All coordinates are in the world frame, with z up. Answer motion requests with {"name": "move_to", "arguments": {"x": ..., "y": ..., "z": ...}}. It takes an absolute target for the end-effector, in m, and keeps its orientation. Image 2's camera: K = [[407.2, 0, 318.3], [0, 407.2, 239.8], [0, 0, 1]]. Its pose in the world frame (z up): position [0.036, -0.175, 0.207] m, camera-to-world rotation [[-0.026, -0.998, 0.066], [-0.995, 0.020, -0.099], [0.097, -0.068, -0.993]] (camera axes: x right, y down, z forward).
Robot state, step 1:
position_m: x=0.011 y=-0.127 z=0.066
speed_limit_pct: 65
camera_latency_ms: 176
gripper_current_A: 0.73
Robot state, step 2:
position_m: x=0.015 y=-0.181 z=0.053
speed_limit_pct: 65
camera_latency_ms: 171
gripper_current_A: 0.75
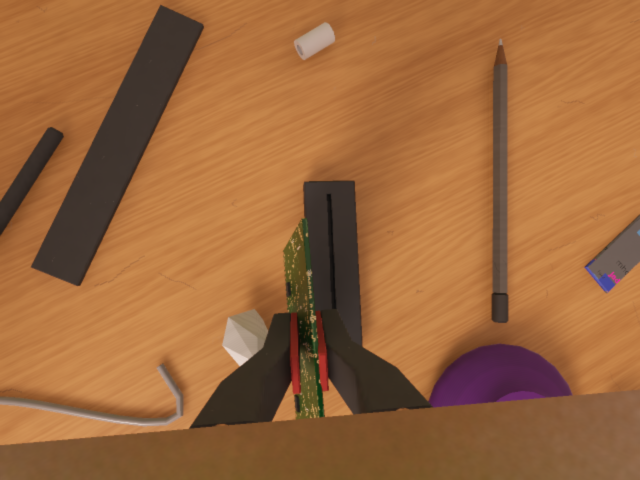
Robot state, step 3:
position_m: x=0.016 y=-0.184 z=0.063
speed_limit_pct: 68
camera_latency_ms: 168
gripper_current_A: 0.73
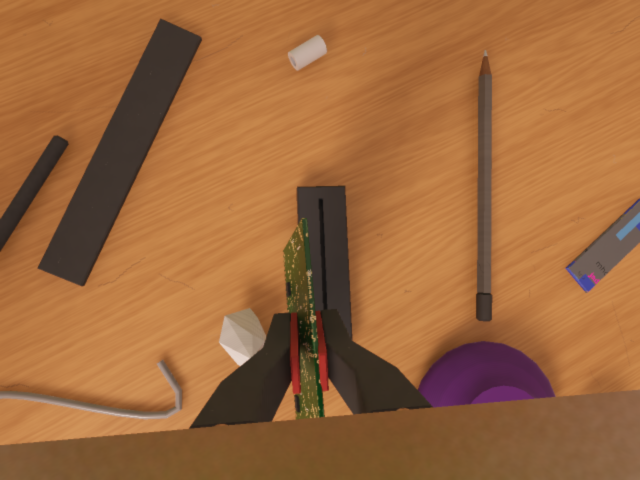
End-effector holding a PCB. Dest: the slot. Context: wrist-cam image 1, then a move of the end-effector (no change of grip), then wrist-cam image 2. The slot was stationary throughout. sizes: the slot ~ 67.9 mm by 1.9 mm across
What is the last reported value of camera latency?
168 ms

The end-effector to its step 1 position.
{"name": "move_to", "arguments": {"x": 0.011, "y": -0.127, "z": 0.066}}
